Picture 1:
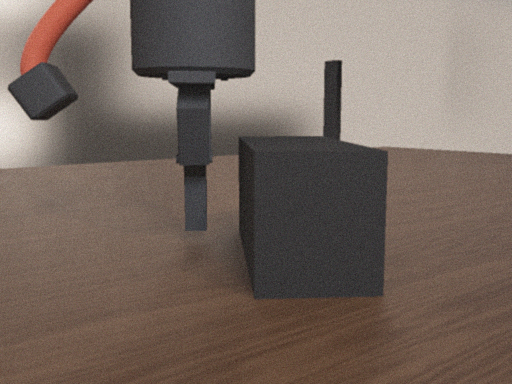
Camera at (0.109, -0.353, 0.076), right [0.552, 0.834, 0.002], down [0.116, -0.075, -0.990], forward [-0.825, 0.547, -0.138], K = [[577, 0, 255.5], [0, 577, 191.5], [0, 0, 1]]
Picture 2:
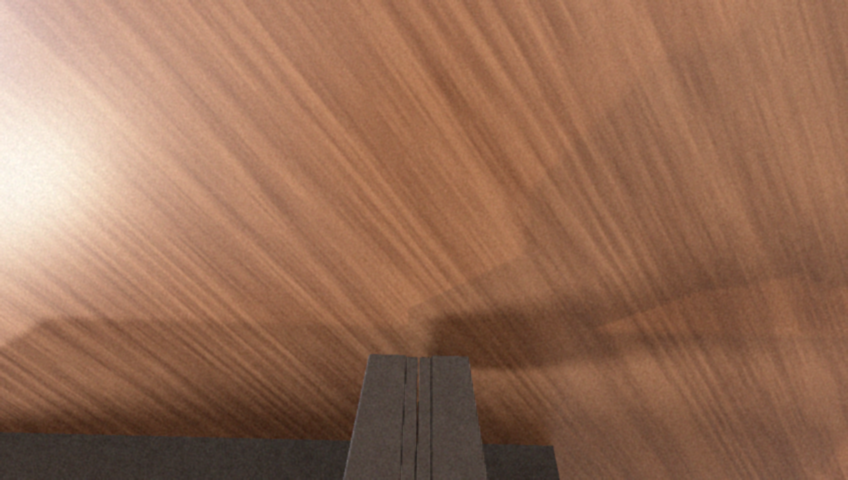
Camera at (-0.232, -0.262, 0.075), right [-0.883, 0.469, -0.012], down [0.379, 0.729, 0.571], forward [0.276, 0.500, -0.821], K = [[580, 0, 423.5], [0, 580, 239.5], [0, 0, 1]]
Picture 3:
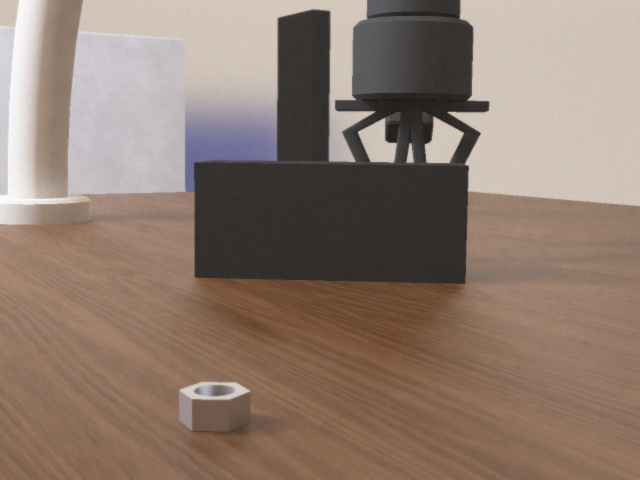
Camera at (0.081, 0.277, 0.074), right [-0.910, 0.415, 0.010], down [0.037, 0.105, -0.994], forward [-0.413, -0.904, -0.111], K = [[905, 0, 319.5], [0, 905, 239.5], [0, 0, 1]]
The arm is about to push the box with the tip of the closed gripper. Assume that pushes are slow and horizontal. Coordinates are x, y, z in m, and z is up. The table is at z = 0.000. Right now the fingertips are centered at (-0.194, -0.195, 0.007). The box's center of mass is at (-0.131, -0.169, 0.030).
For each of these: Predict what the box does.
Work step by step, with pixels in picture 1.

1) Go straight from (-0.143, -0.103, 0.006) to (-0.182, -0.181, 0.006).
Center of mass: (295, 199)
Path: (368, 228) to (227, 231)
Looking along the push, its line passes 0.040 m right of the center of mass.
Pushing on the right turns it counterclockwise.
Answer: It slides, and turns counterclockwise by about 45° (seen from above).
